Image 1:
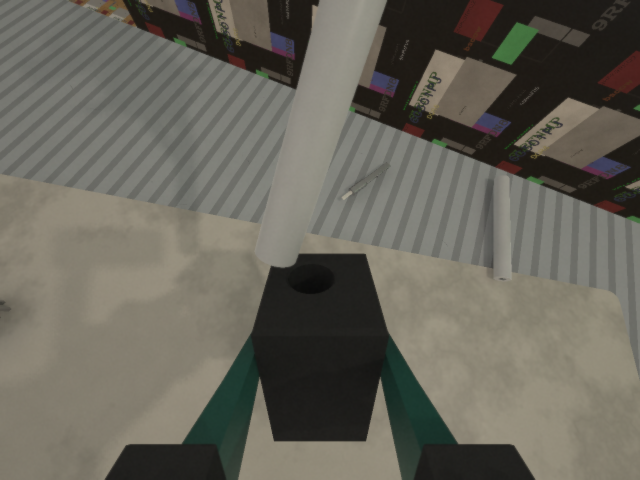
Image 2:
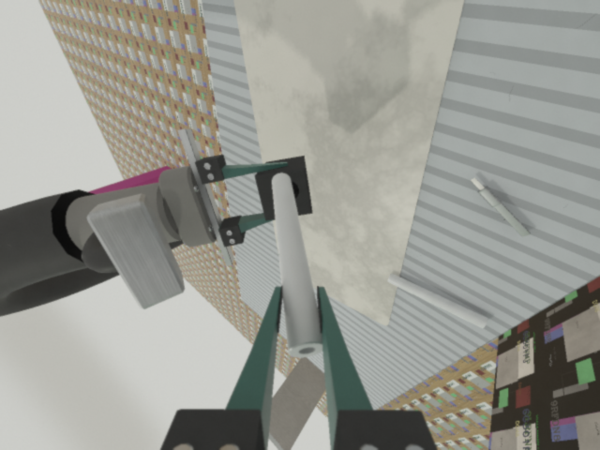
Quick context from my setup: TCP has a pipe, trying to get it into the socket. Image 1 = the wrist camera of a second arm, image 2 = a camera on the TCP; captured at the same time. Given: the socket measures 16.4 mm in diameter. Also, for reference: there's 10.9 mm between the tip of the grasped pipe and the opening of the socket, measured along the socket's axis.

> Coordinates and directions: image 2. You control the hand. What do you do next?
Tilt the pipe's back end 8° left and 18° up in the image, pivoting on its tip. Shift the pipe 4 mm right and 10 mm down in the image. Then push it straight in.
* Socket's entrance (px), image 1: (311, 276)
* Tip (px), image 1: (275, 254)
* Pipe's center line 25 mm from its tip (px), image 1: (298, 180)
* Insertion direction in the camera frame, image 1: [0.00, 0.86, 0.51]
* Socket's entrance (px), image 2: (288, 191)
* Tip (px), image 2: (281, 181)
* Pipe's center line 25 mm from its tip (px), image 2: (284, 202)
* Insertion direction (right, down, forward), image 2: [0.00, -0.41, 0.91]
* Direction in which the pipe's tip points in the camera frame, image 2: [-0.14, -0.67, 0.73]
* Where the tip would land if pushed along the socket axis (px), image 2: (282, 178)
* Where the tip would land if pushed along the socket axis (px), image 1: (278, 281)
